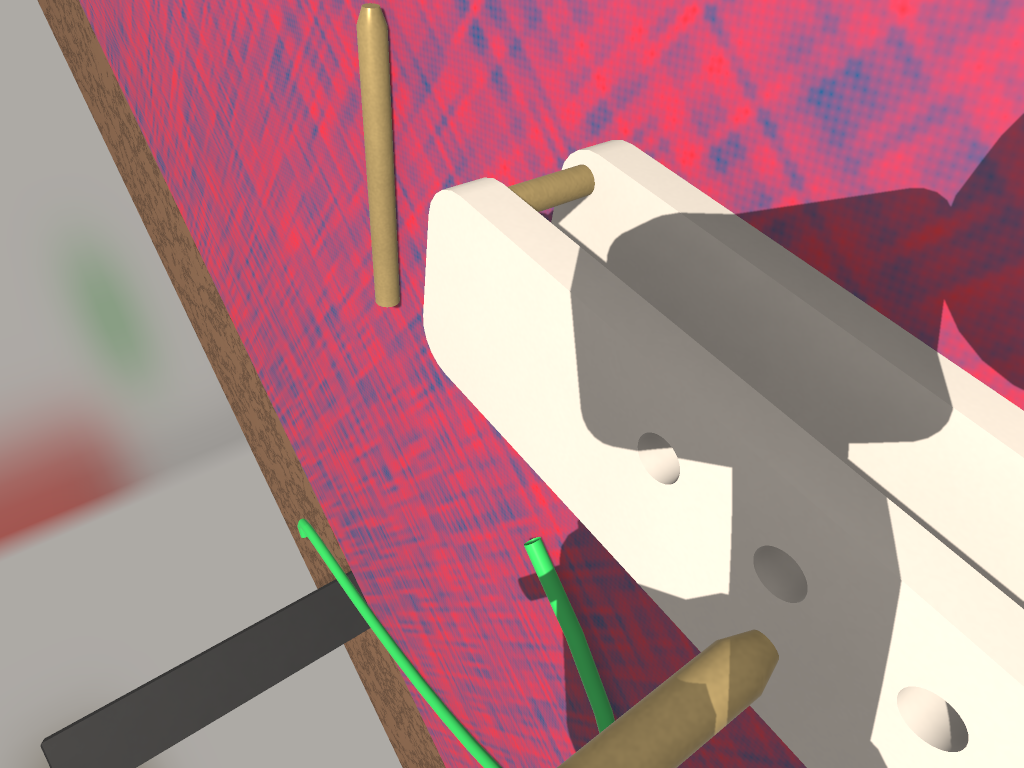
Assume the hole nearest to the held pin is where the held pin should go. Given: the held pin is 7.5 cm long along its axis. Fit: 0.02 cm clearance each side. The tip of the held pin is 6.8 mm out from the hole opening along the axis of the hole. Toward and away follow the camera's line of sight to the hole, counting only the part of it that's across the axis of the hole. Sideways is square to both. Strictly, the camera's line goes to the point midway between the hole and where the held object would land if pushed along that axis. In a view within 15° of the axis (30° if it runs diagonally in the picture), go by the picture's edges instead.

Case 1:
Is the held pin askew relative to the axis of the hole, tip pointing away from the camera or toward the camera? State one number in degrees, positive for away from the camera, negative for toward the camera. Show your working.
If it were straight, the held pin would be seen about 55° from end-on
It's seen about 67° from end-on
Its tail end leans 67 - 55 = 12° away from the camera, so its tip points toward the camera
Answer: -12
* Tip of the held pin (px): [764, 645]
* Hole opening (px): [779, 574]
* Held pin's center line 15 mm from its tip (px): [653, 737]
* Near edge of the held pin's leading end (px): [770, 641]
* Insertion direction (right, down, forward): [0.79, -0.36, 0.50]
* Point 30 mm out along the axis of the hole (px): [571, 739]
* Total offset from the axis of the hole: 4.5 mm
